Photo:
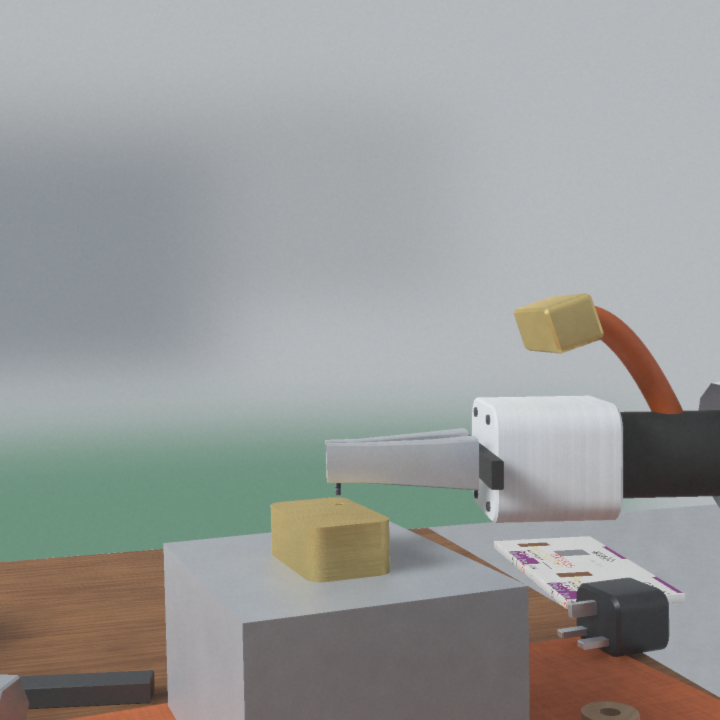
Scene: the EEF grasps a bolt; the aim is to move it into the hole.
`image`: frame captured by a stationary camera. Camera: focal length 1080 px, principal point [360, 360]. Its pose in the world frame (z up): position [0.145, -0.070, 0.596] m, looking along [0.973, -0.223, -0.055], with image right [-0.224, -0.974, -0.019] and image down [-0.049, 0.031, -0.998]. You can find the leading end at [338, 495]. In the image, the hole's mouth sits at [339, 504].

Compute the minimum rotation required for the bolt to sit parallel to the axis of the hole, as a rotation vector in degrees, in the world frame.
[0, 0, 0]
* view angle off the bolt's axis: 80°
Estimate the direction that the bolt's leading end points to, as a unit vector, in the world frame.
[0.00, 0.00, -1.00]
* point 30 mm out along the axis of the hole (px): [338, 442]
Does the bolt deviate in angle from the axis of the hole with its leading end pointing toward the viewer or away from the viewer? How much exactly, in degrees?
Can't tell exactly from this view: probably between 16° toward and 22° away. A closer look or another angle would help.
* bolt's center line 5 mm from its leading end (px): [338, 485]
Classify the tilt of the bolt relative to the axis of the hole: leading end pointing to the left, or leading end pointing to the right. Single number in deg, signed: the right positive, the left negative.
0
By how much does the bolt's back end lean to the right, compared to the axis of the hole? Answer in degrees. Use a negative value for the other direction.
0
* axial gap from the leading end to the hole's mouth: 4.4 mm
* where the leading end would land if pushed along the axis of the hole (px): [338, 504]
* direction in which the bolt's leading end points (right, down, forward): [0.02, 1.00, 0.05]
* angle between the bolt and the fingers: 90°
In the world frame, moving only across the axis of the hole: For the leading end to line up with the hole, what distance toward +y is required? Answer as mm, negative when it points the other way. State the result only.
-0.7
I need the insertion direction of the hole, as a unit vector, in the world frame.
[0.00, 0.00, -1.00]
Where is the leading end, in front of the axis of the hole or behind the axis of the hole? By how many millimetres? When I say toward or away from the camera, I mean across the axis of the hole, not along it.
Unclear from this view: somewhere between 6.0 mm in front and 6.0 mm behind. I'd look again from closer, or from another side.
